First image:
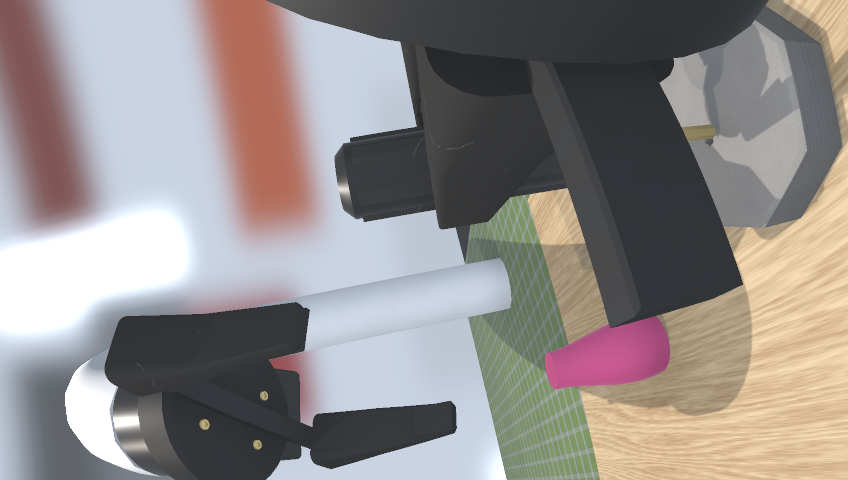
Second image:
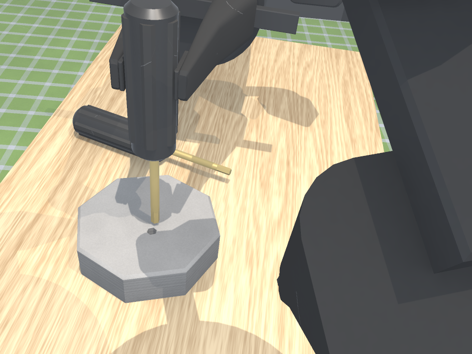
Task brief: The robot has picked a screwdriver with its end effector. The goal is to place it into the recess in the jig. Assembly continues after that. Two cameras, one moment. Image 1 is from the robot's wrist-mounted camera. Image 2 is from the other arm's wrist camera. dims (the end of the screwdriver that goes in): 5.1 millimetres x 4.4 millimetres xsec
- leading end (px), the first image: (712, 131)
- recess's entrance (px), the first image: (708, 138)
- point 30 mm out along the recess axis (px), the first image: (644, 145)
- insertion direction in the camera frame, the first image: [0.98, -0.17, 0.08]
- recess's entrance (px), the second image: (151, 230)
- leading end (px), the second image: (155, 220)
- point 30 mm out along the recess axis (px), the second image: (150, 192)
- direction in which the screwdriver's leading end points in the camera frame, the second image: [-0.10, 0.75, 0.66]
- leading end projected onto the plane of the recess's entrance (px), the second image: (155, 223)
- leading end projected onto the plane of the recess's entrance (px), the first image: (716, 131)

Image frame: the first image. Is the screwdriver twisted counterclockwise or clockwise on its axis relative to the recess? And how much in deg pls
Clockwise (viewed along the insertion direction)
Hard to tell from this view: somewhere between 9° clockwise and 19° counterclockwise. A closer look or another angle would help.

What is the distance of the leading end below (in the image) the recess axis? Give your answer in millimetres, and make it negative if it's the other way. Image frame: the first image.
-2.4

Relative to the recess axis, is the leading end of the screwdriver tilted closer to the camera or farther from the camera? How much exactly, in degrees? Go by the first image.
0°

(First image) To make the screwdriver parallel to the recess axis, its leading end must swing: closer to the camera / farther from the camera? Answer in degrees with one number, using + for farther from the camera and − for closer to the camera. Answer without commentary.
0

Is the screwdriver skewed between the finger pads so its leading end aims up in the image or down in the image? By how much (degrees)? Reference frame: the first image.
0°

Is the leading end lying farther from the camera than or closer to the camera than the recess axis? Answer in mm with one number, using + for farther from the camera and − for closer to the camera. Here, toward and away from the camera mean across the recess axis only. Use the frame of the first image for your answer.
-5.4

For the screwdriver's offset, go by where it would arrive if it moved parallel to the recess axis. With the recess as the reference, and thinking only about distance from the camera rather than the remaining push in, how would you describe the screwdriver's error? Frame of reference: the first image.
Closer to the camera than the target
